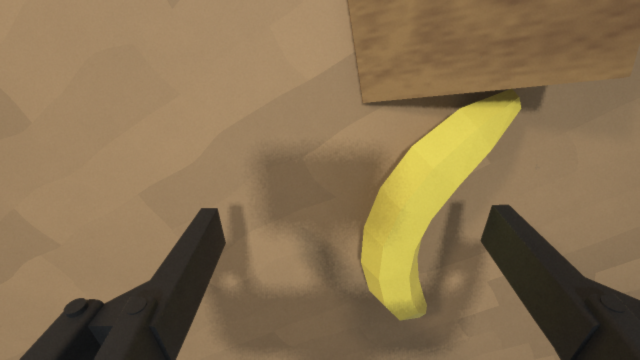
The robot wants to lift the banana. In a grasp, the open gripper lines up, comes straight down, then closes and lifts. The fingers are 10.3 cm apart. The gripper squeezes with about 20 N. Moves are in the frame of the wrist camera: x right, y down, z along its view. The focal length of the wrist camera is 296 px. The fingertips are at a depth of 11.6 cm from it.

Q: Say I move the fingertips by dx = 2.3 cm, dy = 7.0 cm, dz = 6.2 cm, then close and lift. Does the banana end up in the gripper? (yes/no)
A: no
